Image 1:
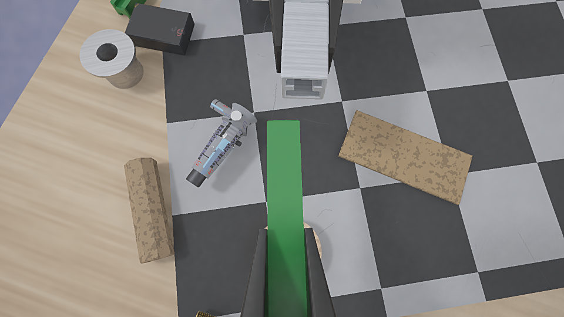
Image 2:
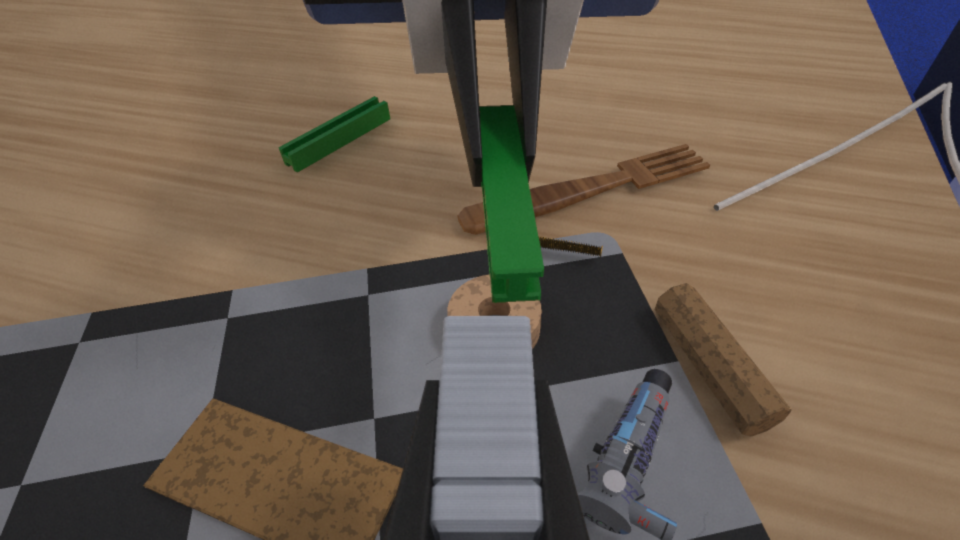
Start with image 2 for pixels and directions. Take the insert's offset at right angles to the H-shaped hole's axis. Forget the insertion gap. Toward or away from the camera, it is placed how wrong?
Too far away from the camera
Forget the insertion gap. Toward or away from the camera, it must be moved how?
Toward the camera
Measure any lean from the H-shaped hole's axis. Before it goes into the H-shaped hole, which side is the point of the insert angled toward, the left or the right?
It's angled toward the right.
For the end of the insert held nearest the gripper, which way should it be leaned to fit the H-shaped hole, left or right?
right
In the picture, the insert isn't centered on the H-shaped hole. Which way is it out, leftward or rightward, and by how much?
Rightward, 6.3 mm
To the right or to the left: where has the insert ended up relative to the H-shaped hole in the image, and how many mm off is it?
To the right, 6.3 mm
